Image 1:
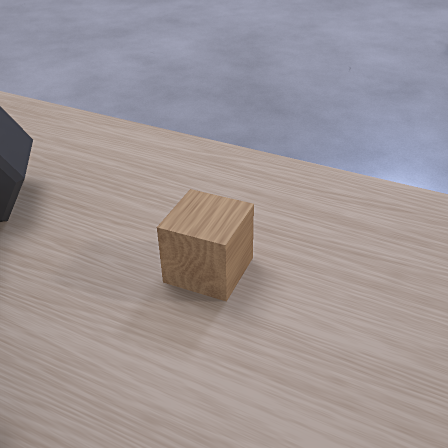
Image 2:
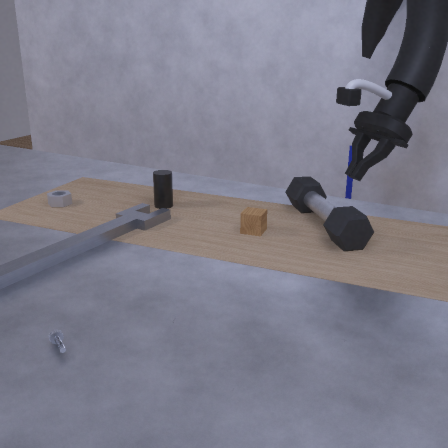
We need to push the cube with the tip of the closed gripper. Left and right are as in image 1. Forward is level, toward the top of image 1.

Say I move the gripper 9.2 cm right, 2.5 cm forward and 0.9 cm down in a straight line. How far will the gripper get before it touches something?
About 5.8 cm
